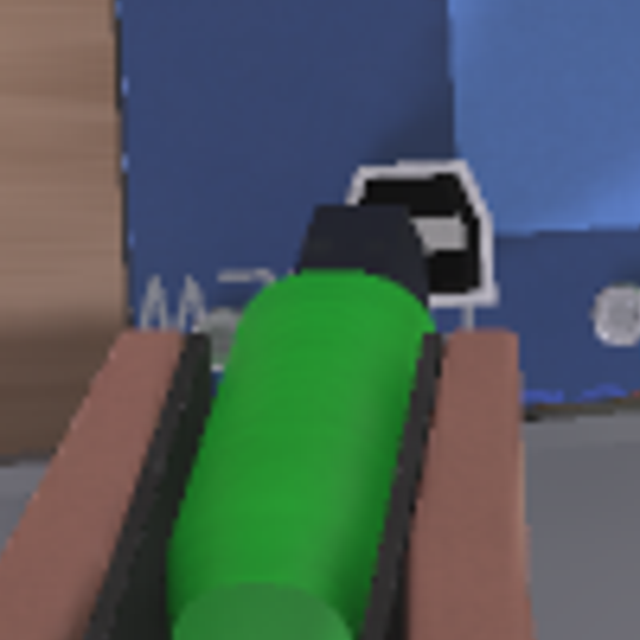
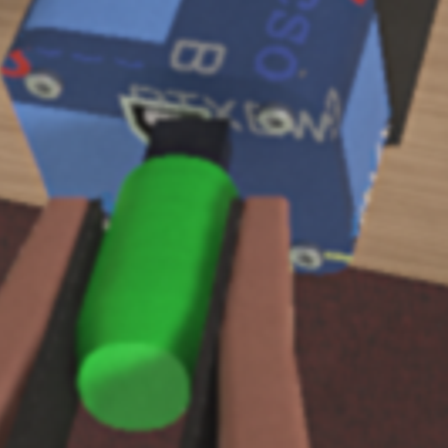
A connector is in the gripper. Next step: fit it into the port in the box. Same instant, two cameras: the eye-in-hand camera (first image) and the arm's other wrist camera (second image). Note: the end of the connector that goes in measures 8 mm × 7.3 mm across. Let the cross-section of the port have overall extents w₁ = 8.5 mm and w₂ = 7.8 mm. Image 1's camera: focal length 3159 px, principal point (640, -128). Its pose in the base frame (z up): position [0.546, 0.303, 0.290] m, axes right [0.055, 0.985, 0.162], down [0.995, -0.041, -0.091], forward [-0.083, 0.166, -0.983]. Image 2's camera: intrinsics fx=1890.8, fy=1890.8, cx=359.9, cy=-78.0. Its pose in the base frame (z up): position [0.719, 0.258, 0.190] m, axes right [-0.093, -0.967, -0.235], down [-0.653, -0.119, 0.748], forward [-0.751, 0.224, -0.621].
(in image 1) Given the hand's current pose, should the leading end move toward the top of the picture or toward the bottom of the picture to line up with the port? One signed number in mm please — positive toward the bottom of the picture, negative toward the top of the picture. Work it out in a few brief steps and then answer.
Leading end at (364, 253), port at (415, 235)
Gap along the axis ≈ 2.5 mm
Pushed straight in, it lands at (361, 252)
Its miss has a component of 16.2 px toward the bottom of the picture
Scale that way ≈ 15.52 px/mm
Offset = 16.2 / 15.52 = 1.0 mm
=> -1.0

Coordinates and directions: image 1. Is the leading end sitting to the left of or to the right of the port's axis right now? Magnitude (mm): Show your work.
Leading end at (364, 253), port at (415, 235)
Gap along the axis ≈ 2.5 mm
Pushed straight in, it lands at (361, 252)
Its miss has a component of 53.9 px left
Scale that way ≈ 15.41 px/mm
Offset = 53.9 / 15.41 = 3.5 mm
=> 3.5 mm left

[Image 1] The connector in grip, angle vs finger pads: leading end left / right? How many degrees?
0 degrees

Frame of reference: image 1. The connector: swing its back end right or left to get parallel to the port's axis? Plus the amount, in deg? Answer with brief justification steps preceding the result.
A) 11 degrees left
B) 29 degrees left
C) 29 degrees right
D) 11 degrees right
Leading end at (364, 253)
30 mm back along its center line: (297, 519)
If it were straight, that would be at (405, 268)
The difference has a component of 101.3 px left
At about 18.23 px/mm, that's 101.3 / 18.23 = 5.6 mm
Its back end leans asin(5.6 / 30) = 11° that way, so its leading end points right
=> D

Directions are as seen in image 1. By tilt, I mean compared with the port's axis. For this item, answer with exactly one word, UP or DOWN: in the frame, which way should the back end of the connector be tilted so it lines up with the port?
UP

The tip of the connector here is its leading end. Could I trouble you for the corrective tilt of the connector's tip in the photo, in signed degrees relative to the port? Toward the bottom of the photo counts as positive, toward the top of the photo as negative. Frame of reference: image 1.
+28°

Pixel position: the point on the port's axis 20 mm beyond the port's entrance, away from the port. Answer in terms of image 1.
(446, 243)

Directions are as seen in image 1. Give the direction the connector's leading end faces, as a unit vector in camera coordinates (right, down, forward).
[0.04, -0.38, 0.92]

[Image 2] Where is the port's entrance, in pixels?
(171, 127)

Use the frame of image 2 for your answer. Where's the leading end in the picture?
(194, 146)

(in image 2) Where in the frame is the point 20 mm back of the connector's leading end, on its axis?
(169, 247)

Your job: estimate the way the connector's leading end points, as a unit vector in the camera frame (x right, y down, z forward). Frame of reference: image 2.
[0.04, -0.38, 0.92]

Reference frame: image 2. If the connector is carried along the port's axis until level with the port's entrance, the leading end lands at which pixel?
(201, 127)

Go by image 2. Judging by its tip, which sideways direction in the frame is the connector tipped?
Left

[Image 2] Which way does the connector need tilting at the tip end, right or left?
Right
